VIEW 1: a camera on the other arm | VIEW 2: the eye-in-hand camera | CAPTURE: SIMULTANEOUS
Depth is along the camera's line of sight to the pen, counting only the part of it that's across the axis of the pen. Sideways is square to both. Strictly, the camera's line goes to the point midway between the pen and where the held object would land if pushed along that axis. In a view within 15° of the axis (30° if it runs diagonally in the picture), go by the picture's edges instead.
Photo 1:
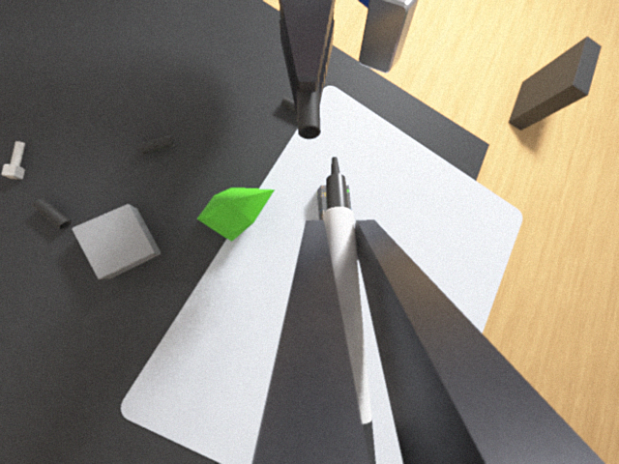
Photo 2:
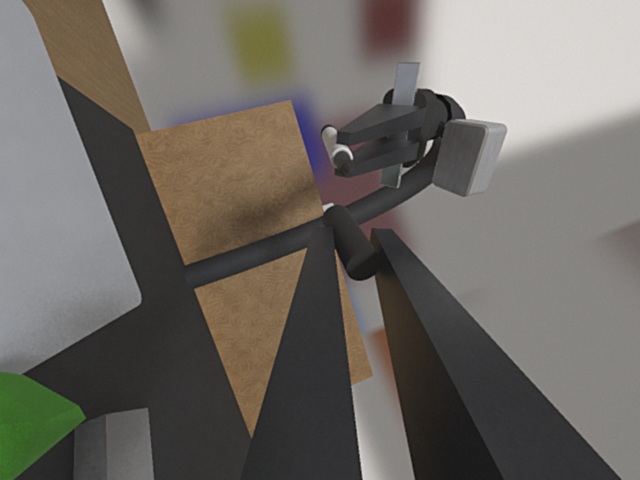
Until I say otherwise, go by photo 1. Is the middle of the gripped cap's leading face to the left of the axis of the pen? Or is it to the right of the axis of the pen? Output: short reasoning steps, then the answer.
Leading end at [309, 133], pen at [334, 158]
Gap along the axis ≈ 23.1 mm
Pushed straight on, it lands at [309, 171]
Its miss has a component of 24.9 px to the left
Scale that way ≈ 2.22 px/mm
Offset = 24.9 / 2.22 = 11.2 mm
So: left
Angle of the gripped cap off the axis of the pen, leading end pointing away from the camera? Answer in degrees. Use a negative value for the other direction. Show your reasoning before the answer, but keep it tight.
Leading end at [309, 133]
20 mm back along its center line: [308, 99]
If it were straight, that would be at [308, 104]
The difference has a component of 4.9 px nearer to the camera
At about 1.63 px/mm, that's 4.9 / 1.63 = 3.0 mm
Its rear end leans asin(3.0 / 20) = 9° that way, so its leading end points further from the camera
So: 9
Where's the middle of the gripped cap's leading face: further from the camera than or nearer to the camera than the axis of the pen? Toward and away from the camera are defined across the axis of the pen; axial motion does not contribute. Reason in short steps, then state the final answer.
Photo 1: leading end at [309, 133], pen at [334, 158]
Photo 2: leading end at [335, 217], pen at [349, 174]
Let g be the gap along the axis, d the offset away from photo 1's camera, and s the offset to the right in photo 1
s ≈ -11.2 mm
In photo 1 it looks 13.4 mm out along the axis: 0.78 g - 0.63 d - 0.04 s = 13.4
In photo 2 it looks -13.0 mm across the axis (right is positive): -0.82 d + 0.57 s = -13.0
Solving: g = 23.1 mm, d = 8.1 mm
So: further
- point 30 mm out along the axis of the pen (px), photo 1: [331, 108]
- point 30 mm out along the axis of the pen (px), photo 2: [362, 199]
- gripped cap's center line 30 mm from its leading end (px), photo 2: [360, 259]
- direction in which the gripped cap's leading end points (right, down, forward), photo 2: [-0.22, -0.52, 0.82]
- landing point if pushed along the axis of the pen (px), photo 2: [329, 195]
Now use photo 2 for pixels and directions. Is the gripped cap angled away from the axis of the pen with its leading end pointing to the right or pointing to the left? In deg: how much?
left, 8°
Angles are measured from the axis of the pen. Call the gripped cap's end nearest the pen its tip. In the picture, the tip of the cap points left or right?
left
